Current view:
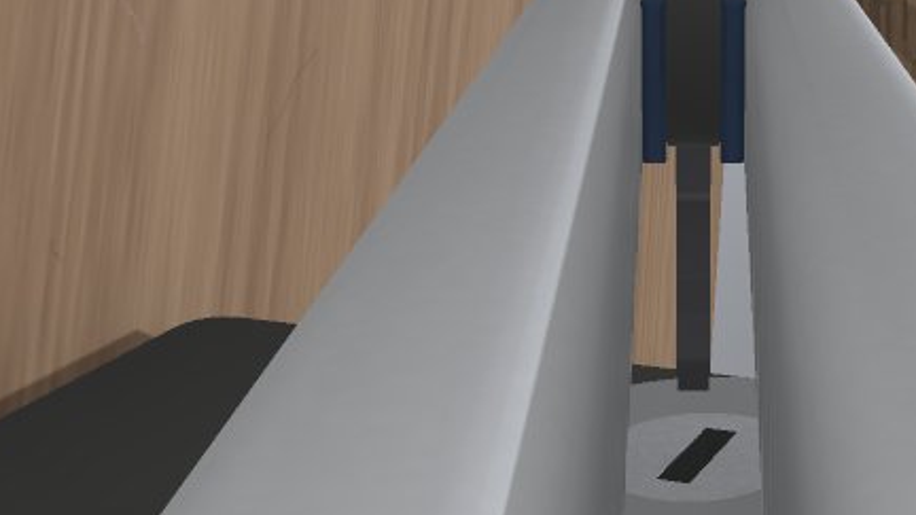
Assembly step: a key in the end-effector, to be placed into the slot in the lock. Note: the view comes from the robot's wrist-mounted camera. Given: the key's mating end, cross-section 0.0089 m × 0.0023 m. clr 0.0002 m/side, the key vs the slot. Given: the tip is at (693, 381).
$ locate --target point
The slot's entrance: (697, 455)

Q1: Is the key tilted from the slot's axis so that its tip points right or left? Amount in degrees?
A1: 3° left
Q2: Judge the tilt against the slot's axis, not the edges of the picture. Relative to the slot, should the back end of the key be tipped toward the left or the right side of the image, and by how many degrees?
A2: Toward the left side, 3 degrees
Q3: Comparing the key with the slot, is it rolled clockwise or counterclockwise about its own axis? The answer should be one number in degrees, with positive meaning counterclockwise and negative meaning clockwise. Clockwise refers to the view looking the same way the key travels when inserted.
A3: 23
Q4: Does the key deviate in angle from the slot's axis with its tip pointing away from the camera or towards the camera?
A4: away
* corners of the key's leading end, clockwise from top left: (677, 371), (709, 371), (709, 391), (677, 391)
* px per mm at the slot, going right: 13.7
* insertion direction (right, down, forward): [0.05, 0.99, 0.16]
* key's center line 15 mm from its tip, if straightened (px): (683, 181)
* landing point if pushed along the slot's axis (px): (697, 454)
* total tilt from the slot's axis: 10°
